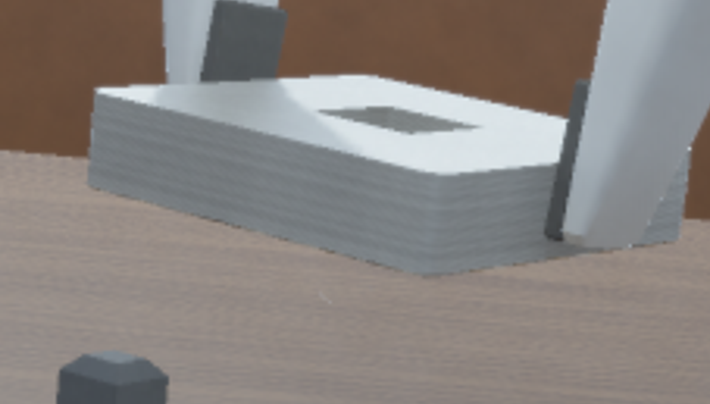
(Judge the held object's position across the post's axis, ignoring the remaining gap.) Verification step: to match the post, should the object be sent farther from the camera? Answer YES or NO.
NO
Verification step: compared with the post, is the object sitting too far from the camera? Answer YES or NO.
YES
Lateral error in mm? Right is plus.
23.9 mm
